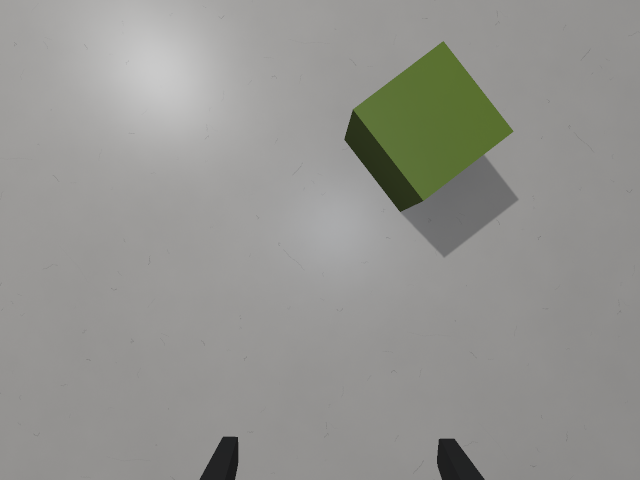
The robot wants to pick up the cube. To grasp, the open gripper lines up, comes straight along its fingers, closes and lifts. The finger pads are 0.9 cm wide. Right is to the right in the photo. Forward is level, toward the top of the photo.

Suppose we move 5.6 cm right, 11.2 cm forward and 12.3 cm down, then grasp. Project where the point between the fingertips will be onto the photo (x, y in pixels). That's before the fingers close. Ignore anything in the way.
(421, 158)

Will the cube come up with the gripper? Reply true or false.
false

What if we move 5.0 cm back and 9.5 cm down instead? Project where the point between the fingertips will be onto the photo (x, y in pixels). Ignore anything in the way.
(326, 466)

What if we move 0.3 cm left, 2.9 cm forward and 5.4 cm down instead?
(322, 320)

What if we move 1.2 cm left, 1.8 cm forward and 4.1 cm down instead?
(300, 354)

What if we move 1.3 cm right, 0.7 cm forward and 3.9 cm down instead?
(366, 385)

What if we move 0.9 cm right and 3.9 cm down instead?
(357, 403)

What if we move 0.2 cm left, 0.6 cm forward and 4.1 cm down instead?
(325, 385)

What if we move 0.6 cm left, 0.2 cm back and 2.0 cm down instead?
(317, 428)
